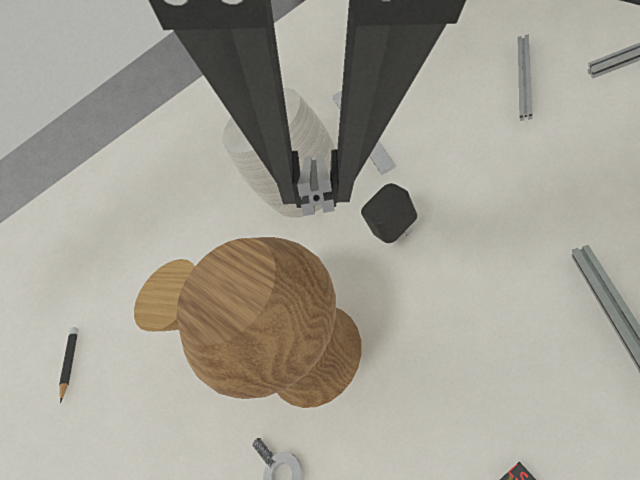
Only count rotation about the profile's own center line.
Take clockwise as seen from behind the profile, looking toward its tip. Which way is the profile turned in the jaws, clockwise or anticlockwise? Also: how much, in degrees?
Anticlockwise, 8°

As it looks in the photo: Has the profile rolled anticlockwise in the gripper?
Yes
